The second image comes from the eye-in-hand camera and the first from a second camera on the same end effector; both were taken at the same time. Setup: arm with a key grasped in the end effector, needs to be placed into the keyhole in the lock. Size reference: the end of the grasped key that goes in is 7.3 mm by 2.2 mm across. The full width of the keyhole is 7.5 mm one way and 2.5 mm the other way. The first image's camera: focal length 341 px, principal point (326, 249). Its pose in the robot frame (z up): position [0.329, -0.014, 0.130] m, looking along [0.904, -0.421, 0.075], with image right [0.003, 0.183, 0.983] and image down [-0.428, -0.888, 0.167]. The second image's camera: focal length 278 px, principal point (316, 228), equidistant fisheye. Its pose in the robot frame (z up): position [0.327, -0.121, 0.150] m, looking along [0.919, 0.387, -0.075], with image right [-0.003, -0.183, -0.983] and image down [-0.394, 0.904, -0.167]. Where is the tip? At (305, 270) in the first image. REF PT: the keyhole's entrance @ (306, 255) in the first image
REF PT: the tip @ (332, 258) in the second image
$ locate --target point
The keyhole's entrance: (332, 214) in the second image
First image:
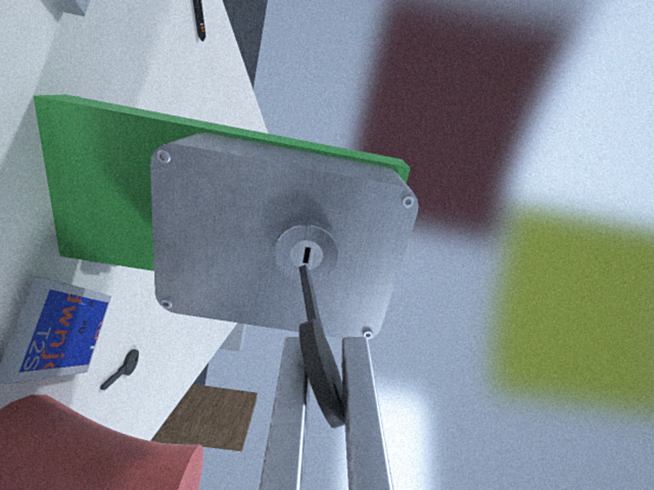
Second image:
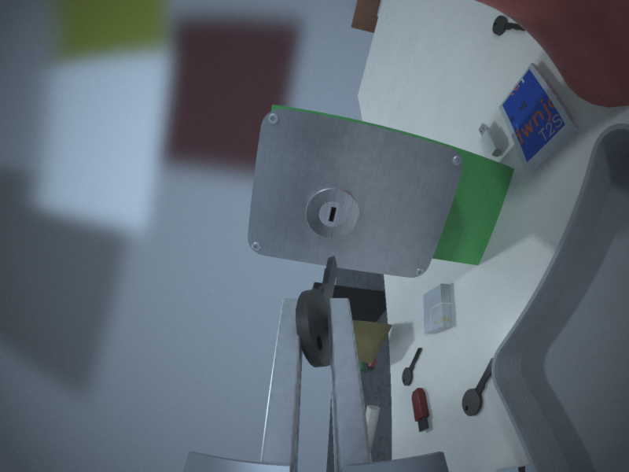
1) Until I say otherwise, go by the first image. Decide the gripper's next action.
Swing the key's rear end 9° left, pivoting on its tip. Roll it 30° clockwise, as seen from its rear end. Shift the key 8.8 mm farther from the camera. Then push it straight in.

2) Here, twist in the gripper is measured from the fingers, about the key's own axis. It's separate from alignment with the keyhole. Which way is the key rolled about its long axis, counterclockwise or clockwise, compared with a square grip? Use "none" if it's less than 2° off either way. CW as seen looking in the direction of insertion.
counterclockwise

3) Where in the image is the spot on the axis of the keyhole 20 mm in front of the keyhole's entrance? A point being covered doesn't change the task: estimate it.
(303, 280)

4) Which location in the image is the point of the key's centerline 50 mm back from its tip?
(330, 400)

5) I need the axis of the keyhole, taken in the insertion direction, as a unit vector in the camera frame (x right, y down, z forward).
[0.00, -0.43, 0.90]

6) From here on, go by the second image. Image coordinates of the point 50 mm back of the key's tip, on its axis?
(313, 346)

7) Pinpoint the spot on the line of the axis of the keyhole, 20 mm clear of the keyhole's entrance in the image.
(335, 230)

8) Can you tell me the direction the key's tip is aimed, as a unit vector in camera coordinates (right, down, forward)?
[0.15, -0.36, 0.92]

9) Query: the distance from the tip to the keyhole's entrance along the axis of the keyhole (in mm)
28.4 mm

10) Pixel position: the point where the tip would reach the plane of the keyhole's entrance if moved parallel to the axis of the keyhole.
(329, 230)

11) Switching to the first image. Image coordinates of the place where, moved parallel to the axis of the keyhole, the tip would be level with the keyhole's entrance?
(309, 235)
